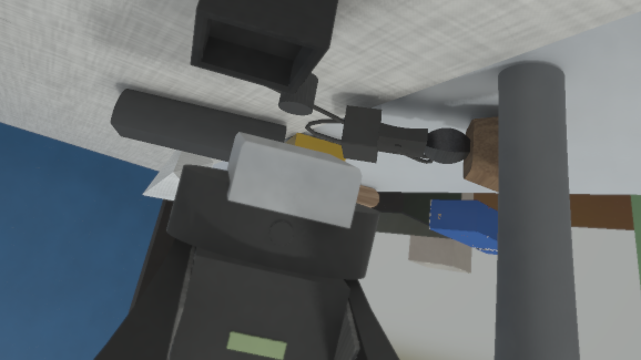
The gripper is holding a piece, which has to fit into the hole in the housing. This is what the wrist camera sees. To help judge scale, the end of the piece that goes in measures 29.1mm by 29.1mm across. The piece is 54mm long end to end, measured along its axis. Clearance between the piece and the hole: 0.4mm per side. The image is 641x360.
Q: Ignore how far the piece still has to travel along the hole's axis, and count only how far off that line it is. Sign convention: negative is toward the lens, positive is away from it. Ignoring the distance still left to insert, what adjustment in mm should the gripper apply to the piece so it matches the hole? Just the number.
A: 5.7
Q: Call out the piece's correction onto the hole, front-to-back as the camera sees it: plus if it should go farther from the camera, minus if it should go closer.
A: +5.7 mm
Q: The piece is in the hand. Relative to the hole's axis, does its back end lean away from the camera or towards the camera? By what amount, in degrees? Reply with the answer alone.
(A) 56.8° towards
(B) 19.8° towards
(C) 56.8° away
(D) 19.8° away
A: D
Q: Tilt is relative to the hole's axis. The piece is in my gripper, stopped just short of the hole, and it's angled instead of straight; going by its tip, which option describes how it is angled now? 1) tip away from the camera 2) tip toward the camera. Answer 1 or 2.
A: 2
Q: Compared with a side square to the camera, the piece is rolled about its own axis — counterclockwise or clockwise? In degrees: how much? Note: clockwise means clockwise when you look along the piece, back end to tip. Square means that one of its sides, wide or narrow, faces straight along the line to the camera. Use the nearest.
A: Clockwise, 11.3°
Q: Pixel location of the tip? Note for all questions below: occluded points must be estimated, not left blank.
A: [293, 148]
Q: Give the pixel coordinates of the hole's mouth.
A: [251, 58]
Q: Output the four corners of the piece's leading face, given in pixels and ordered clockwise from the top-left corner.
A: [239, 131], [329, 154], [359, 168], [246, 140]
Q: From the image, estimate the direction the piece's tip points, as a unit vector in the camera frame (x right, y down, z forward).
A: [0.24, -0.97, 0.06]
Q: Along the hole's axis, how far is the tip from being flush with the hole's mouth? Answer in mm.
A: 25.7 mm
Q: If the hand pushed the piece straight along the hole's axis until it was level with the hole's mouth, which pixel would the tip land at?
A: [310, 62]
